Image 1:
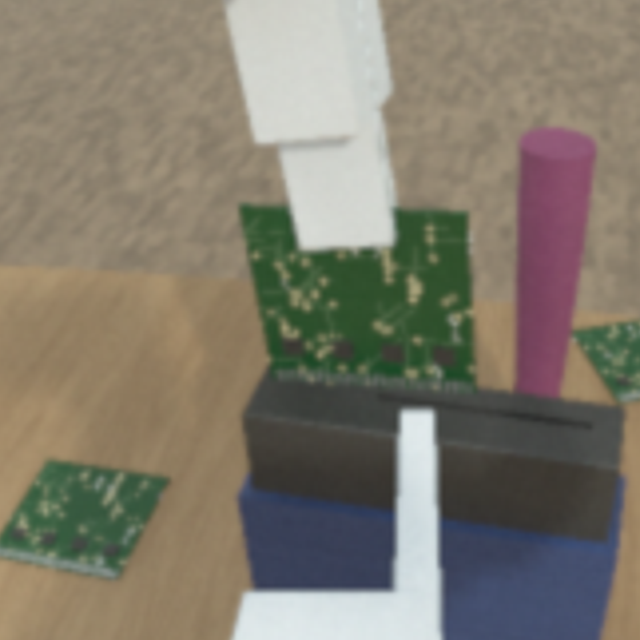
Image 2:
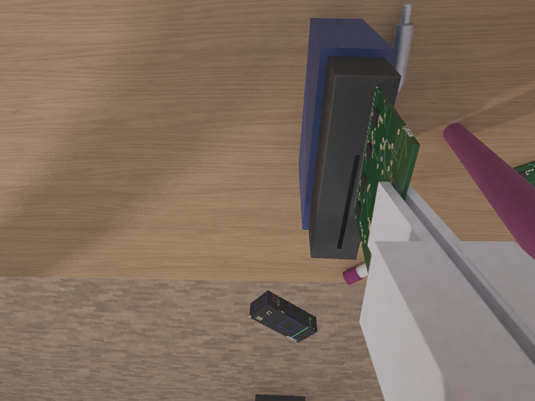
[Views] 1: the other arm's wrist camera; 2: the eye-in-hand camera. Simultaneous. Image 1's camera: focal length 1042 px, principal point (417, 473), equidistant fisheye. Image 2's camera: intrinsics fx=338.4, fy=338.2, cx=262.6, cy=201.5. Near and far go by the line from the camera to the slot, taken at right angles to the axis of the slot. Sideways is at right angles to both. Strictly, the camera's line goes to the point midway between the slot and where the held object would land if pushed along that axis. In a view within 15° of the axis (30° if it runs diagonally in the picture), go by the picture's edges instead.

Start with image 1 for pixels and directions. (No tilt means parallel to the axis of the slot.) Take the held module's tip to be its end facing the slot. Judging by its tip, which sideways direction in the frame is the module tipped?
Right
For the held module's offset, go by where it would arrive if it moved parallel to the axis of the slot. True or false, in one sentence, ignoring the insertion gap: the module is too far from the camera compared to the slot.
True, it is too far from the camera.
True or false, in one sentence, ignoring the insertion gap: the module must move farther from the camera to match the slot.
False, it must not move farther from the camera.
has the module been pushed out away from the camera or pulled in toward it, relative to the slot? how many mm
pushed out away from the camera, 9 mm
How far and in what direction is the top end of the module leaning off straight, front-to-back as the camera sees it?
2° toward the camera
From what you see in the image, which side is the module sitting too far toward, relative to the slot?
The left
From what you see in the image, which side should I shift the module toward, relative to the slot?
The right
